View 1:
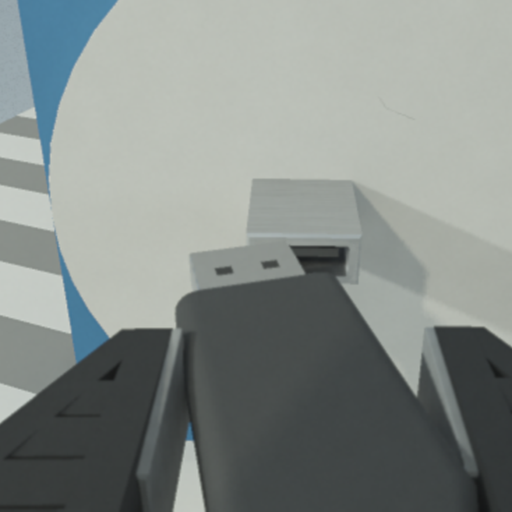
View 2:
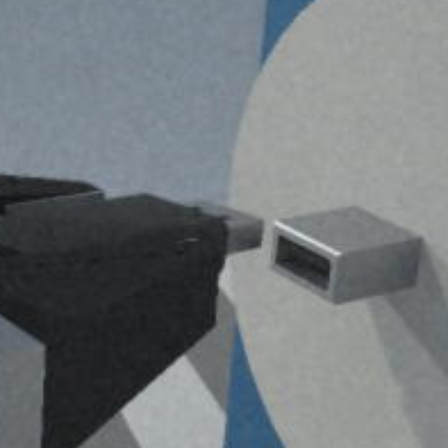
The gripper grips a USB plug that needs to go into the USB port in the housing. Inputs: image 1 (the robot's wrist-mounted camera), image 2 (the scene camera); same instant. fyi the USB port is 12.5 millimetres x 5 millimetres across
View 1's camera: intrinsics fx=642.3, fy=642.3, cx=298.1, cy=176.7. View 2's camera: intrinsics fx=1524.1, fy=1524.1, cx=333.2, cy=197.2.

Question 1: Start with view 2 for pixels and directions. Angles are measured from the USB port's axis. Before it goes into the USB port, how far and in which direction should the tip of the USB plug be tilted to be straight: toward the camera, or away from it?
16° toward the camera
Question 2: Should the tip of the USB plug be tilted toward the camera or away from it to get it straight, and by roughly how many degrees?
Toward the camera, 16°
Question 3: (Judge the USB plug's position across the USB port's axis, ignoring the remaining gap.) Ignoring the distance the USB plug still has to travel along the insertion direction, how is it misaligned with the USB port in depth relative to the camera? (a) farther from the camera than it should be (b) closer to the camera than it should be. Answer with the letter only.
a
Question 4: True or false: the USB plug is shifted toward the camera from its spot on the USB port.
False
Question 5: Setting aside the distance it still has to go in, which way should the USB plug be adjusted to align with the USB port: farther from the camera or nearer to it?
Nearer
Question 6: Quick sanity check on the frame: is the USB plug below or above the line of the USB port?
Above
